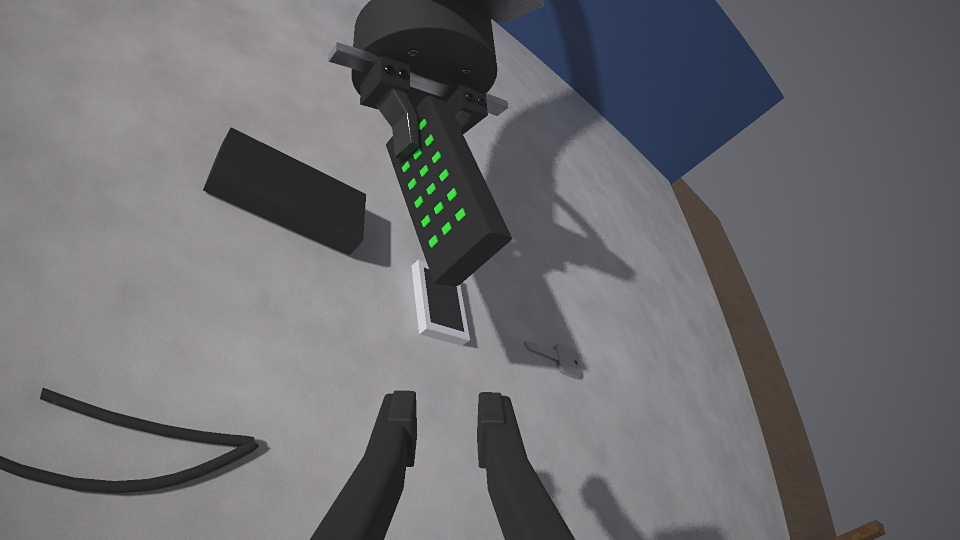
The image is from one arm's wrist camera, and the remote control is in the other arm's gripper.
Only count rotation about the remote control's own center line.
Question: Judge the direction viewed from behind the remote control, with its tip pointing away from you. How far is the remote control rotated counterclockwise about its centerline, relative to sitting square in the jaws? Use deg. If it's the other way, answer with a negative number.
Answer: 8.2
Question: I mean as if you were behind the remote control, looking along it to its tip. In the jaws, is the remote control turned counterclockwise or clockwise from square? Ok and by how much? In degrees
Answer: counterclockwise, 8.2°
